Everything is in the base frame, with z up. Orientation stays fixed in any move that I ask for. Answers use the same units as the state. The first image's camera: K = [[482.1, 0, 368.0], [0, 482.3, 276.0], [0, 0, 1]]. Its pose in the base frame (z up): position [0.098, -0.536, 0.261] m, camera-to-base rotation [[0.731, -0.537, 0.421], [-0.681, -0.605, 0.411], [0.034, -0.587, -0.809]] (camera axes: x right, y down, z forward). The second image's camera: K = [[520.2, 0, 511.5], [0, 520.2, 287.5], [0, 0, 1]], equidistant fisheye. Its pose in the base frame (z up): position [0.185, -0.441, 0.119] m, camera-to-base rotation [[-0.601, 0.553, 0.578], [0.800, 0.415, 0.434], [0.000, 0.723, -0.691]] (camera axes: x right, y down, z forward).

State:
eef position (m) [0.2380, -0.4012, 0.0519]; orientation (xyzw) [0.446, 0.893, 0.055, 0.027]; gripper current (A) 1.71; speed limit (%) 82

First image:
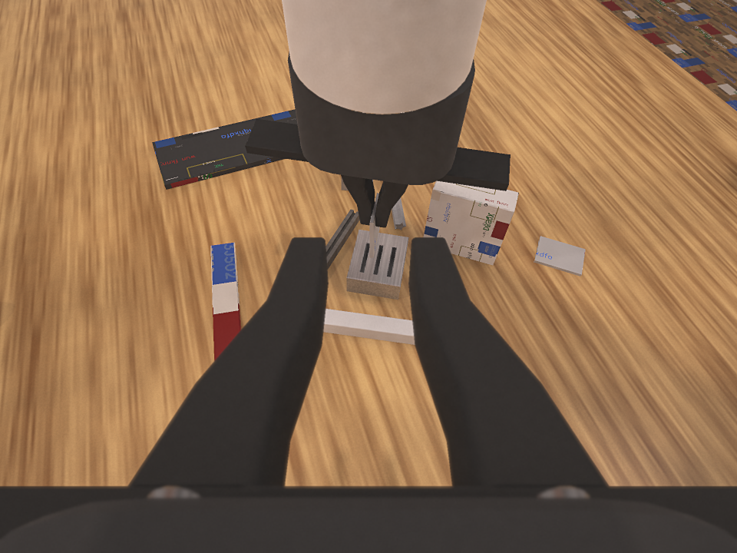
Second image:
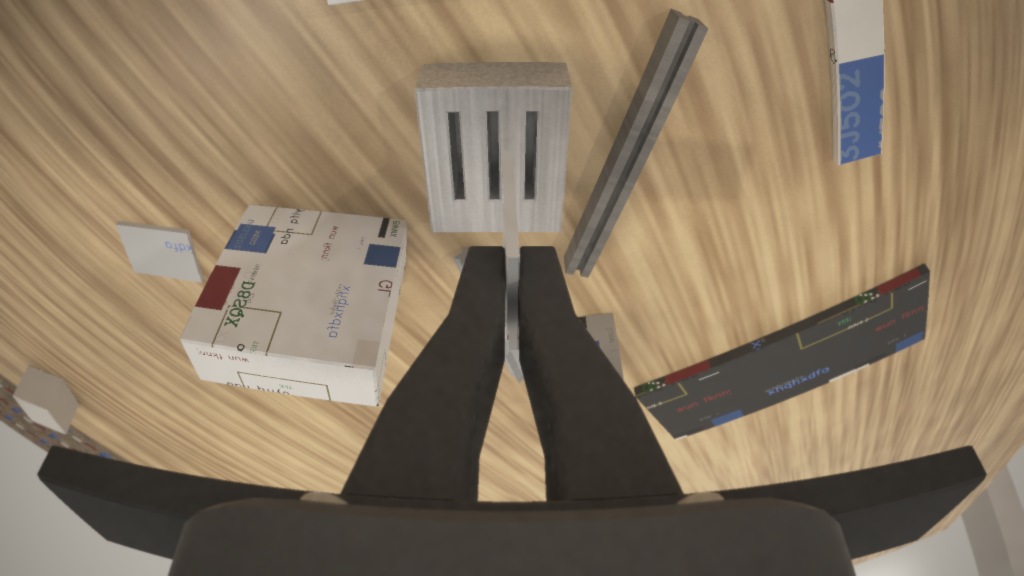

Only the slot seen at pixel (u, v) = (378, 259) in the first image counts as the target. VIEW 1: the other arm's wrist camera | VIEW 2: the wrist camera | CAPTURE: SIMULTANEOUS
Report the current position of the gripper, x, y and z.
[0.2380, -0.4012, 0.0519]

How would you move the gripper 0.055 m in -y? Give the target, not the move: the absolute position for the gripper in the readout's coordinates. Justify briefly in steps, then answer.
Now at [0.2380, -0.4012, 0.0519]
Move by [0.0000, -0.0550, 0.0000]
x: 0.2380 + 0.0000 = 0.2380
y: -0.4012 - 0.0550 = -0.4562
z: 0.0519 + 0.0000 = 0.0519
Answer: [0.2380, -0.4562, 0.0519]

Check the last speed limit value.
82%

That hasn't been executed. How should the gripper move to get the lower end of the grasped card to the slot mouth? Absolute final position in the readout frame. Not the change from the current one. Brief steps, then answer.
Now at [0.2380, -0.4012, 0.0519]
Move by [0.0006, -0.0037, -0.0129]
x: 0.2380 + 0.0006 = 0.2386
y: -0.4012 - 0.0037 = -0.4049
z: 0.0519 - 0.0129 = 0.0390
Answer: [0.2386, -0.4049, 0.0390]
